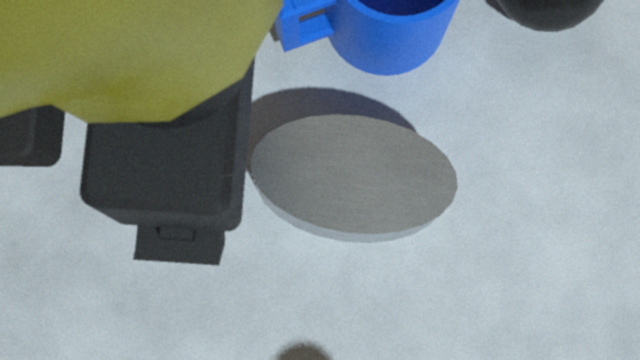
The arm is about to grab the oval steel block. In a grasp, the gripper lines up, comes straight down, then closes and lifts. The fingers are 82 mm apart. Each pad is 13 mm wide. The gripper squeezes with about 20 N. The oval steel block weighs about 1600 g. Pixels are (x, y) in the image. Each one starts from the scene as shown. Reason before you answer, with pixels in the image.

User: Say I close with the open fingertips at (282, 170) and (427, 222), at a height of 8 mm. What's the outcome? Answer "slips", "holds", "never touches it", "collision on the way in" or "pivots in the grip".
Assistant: Way in: a finger hits the oval steel block at (441, 202).
Answer: collision on the way in

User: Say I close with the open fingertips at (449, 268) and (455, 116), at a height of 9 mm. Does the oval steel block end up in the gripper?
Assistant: Way in: clear.
The fingers overlap it by 35 mm from their tips.
They meet a corner or a slope.
That's too steep for friction to hold.
Answer: No
